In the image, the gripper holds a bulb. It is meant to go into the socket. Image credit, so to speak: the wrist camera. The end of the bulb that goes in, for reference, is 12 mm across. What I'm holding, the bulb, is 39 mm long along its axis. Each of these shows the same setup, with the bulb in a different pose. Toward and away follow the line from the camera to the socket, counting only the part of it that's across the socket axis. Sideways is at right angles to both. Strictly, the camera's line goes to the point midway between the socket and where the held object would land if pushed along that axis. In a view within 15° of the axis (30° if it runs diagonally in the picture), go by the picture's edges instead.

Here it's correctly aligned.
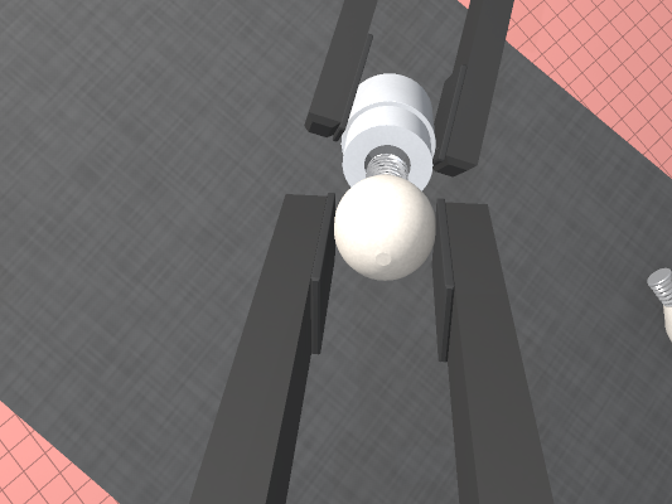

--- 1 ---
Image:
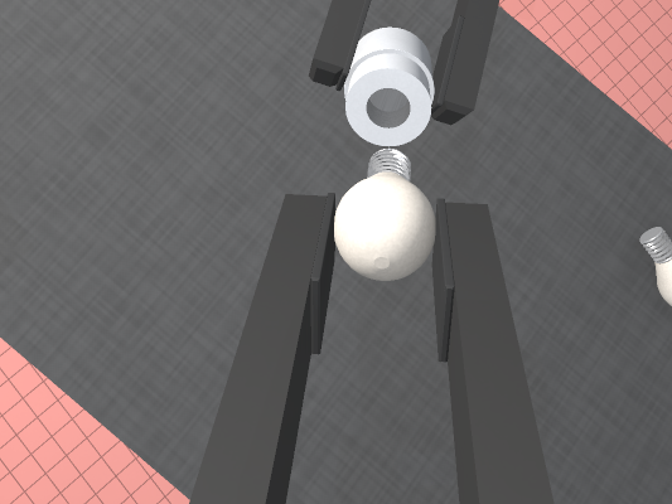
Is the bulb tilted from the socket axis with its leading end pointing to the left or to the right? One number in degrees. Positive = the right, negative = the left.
1
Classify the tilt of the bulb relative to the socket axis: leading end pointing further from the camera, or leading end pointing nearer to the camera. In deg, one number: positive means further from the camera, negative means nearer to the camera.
-4
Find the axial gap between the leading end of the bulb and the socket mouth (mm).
17.4

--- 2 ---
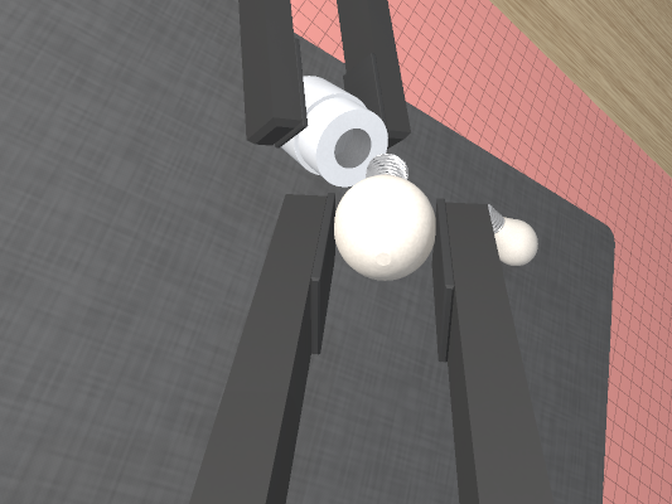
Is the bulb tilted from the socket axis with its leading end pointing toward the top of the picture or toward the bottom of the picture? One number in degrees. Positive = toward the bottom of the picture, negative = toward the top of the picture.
-25
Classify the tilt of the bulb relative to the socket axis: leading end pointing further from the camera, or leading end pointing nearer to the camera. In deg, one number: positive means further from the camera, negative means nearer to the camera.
23
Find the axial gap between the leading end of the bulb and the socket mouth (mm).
22.8

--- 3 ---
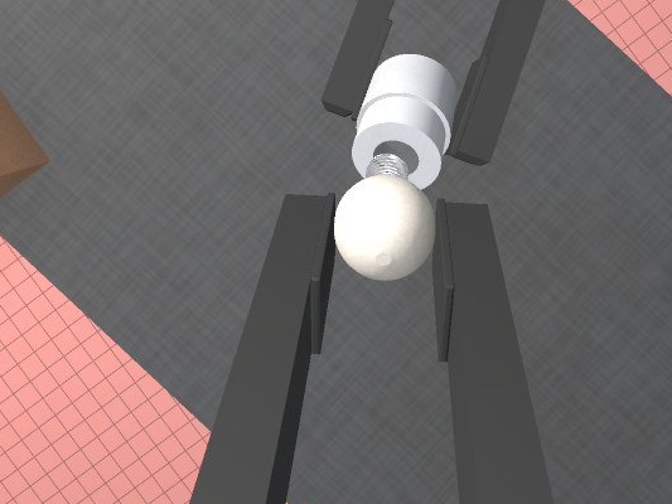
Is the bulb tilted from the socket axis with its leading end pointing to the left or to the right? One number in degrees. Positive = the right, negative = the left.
-6
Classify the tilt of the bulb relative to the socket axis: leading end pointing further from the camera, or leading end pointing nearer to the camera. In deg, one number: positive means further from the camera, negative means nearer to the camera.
12
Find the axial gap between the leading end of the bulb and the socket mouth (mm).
4.1

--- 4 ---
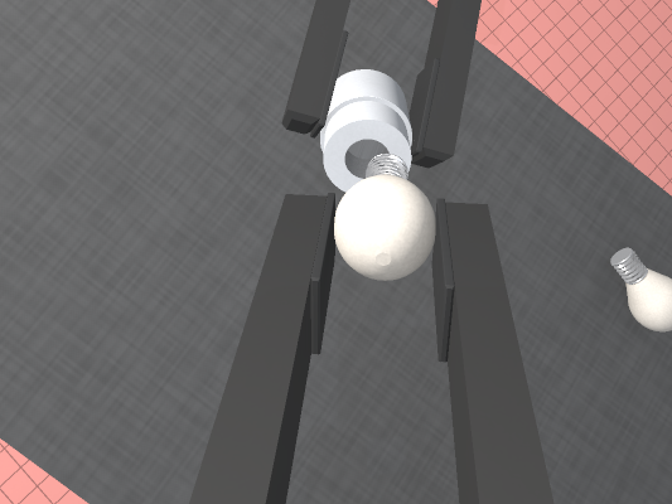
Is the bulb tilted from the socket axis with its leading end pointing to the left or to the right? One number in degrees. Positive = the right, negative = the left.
4
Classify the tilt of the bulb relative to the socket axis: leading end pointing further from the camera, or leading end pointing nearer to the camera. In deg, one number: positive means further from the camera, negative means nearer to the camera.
1
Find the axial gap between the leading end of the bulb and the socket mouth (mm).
7.1

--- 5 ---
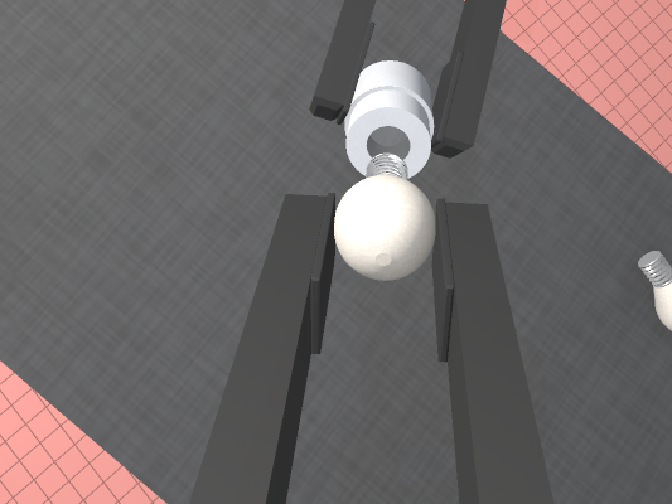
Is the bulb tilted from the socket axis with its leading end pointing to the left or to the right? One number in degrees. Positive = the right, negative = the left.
0
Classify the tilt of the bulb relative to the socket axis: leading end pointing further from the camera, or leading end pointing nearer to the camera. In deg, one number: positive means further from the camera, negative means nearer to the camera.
0
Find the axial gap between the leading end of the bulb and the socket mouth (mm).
14.7

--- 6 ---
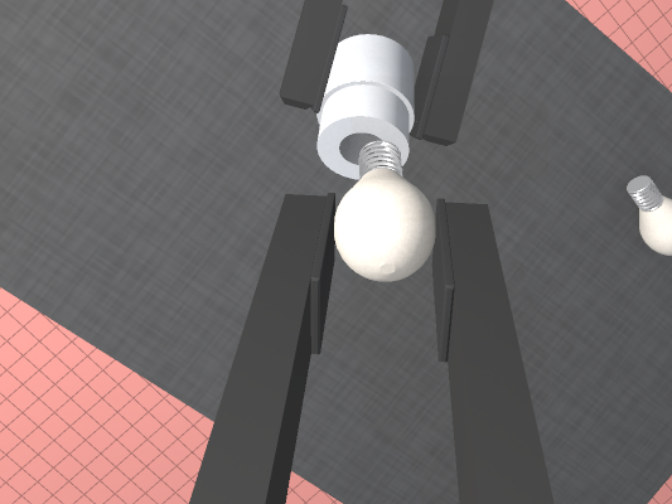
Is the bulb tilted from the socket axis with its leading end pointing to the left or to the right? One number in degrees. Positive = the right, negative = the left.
-5
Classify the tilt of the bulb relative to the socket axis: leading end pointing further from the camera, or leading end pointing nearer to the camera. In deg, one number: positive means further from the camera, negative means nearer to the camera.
6
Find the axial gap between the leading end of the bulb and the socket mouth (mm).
1.8

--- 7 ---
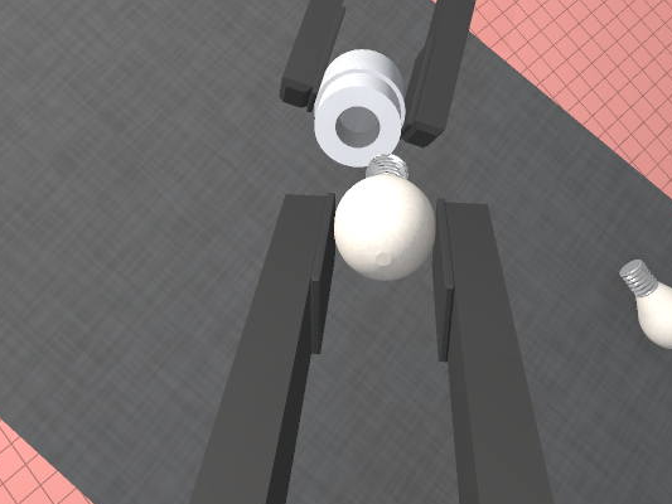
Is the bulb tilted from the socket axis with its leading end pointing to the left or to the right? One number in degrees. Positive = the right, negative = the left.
1
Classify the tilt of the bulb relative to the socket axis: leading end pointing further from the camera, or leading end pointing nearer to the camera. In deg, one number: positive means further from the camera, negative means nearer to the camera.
-4
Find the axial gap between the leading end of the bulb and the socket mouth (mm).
11.9
